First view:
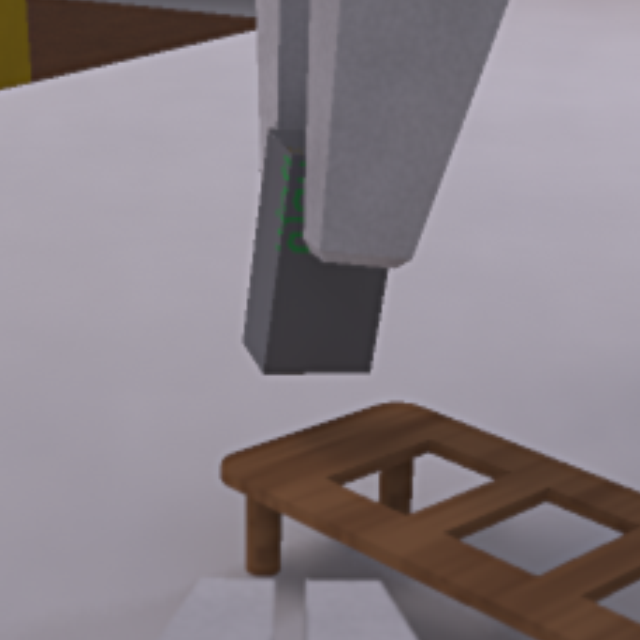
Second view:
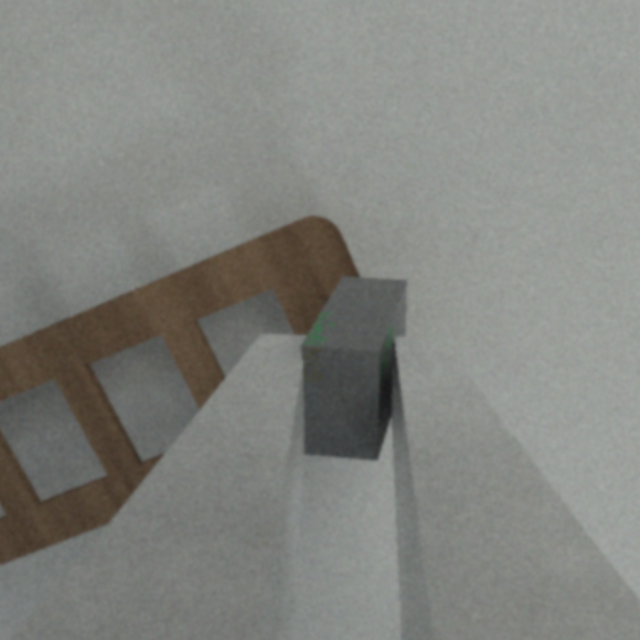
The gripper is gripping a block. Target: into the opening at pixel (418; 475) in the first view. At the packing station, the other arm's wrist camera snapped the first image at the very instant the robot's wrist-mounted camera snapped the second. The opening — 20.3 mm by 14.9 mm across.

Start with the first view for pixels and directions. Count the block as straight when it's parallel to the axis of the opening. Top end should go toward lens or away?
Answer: away
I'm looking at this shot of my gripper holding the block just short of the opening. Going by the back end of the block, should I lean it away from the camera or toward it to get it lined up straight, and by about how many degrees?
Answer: Away from the camera, 4°
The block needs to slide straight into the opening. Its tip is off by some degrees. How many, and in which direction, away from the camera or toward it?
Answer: 4 degrees, away from the camera.
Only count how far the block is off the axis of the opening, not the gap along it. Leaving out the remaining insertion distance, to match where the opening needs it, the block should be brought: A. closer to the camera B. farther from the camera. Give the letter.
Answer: A
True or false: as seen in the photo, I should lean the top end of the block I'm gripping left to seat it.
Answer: True
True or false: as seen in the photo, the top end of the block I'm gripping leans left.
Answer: False
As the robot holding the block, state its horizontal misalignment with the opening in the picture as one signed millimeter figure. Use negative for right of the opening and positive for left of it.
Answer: +15.9 mm
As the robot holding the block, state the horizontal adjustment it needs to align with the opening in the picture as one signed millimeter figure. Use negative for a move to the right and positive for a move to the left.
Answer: -15.9 mm
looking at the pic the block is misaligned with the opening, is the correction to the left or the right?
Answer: to the right
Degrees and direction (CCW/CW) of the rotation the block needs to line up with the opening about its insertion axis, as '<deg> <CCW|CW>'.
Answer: 24 CCW
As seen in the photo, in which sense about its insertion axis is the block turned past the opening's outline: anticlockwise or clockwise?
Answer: clockwise
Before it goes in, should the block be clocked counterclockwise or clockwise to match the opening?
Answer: counterclockwise
